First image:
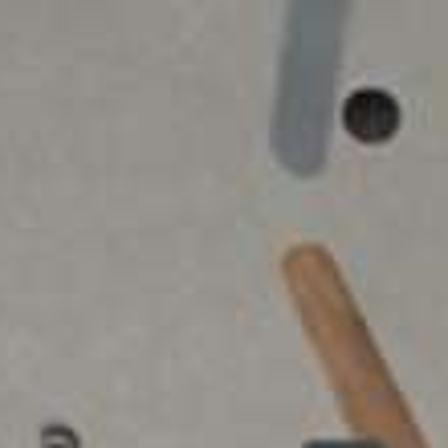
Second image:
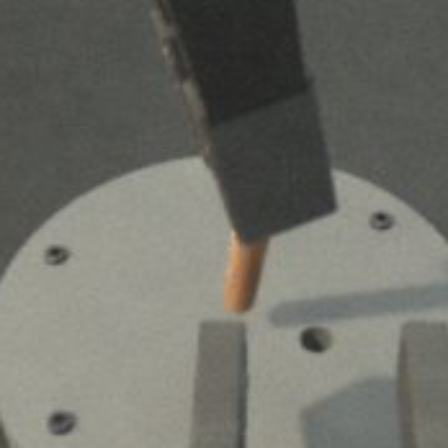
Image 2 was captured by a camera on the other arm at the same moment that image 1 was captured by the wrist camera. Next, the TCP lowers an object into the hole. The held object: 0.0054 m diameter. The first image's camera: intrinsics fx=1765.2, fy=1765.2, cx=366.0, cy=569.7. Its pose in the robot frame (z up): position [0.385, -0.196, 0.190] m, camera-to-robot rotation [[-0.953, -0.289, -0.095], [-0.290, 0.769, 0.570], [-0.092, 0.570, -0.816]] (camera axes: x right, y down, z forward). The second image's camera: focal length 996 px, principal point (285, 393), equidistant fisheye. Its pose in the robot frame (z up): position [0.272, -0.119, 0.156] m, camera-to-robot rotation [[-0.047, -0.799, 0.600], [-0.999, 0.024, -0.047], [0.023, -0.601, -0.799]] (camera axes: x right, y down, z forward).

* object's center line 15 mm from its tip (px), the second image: (247, 258)

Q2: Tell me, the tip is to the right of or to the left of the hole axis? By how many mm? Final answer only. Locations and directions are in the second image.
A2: left, 13.2 mm

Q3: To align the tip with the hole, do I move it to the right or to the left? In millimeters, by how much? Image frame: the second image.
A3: right, 13.2 mm
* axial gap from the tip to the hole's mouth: 8.5 mm
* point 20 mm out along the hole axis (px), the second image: (322, 256)
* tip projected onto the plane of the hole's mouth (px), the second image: (239, 332)
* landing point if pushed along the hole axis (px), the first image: (315, 229)

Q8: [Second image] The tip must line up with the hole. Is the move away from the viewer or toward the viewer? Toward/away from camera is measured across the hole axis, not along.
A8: toward

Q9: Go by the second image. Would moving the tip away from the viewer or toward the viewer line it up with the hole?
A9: toward
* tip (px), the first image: (305, 266)
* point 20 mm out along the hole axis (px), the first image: (350, 198)
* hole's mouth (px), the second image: (316, 339)

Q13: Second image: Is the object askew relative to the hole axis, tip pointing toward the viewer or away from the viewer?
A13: away

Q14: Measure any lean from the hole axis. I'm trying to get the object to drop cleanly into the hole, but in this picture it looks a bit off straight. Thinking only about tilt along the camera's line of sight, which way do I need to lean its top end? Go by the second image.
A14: Away from the camera
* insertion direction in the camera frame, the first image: [0.09, -0.57, 0.82]
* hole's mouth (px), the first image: (371, 116)
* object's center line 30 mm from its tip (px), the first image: (378, 418)
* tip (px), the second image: (238, 299)
